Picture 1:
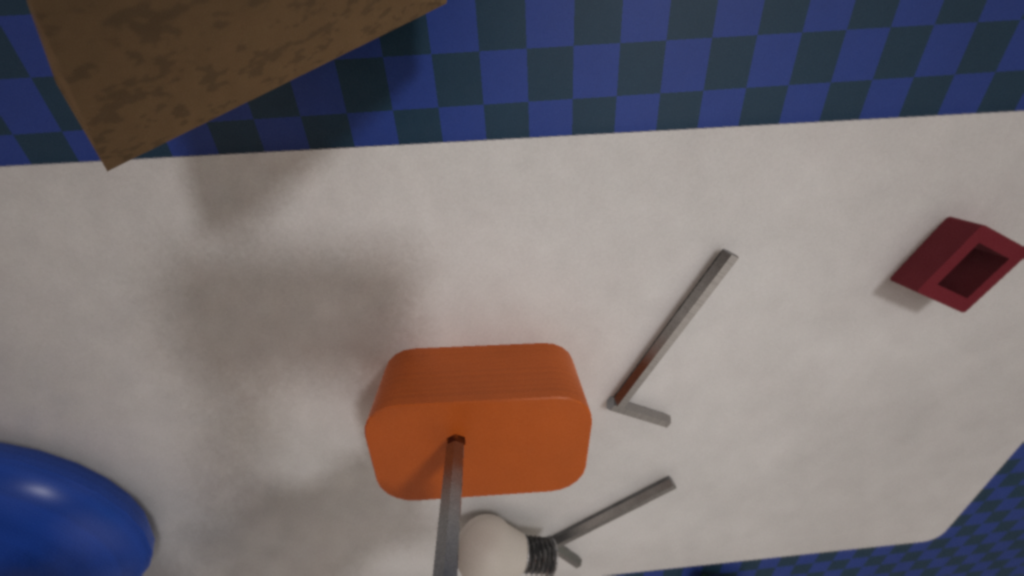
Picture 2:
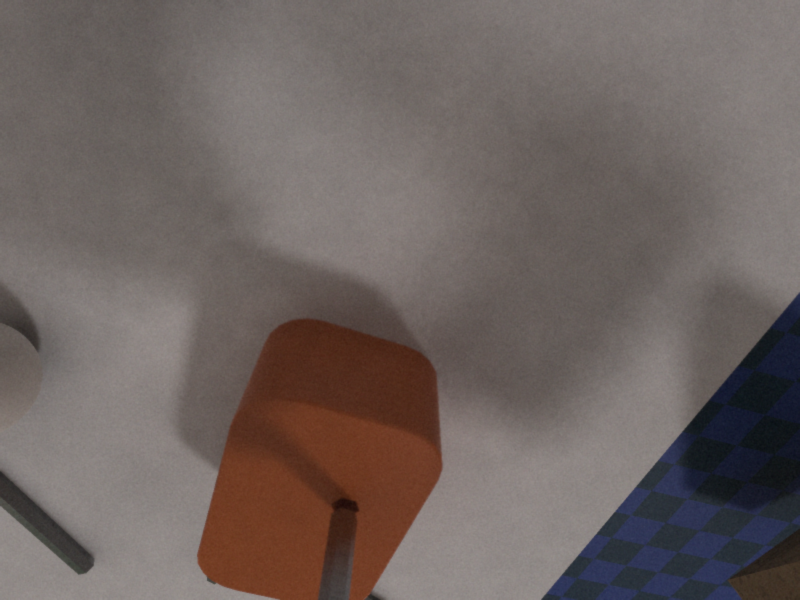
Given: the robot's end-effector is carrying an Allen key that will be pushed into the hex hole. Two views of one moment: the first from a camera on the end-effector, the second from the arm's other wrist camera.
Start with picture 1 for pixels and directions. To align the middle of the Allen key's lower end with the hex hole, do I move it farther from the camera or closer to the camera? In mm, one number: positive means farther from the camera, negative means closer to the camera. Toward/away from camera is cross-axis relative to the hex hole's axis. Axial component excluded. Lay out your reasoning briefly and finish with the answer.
Picture 1: tip at (455, 446), hex hole at (456, 441)
Picture 2: tip at (344, 515), hex hole at (345, 507)
Let g be the gap along the axis, d the offset away from picture 1's camera, and s the offset to the right in picture 1
s ≈ -0.1 mm
In picture 1 it looks 1.3 mm out along the axis: 0.77 g + 0.64 d = 1.3
In picture 2 it looks 0.1 mm across the axis (right is positive): -0.95 d - 0.33 s = 0.1
Solving: g = 1.7 mm, d = -0.1 mm
Answer: 0.1
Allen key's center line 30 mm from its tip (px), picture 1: (445, 568)
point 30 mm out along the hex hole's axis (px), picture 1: (446, 559)
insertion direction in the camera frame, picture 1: [-0.07, -0.46, 0.89]
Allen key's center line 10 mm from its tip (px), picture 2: (338, 563)
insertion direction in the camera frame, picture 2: [0.02, -0.52, 0.85]
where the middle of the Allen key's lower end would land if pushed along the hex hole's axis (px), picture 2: (345, 507)
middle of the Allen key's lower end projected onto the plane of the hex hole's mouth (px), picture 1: (455, 441)
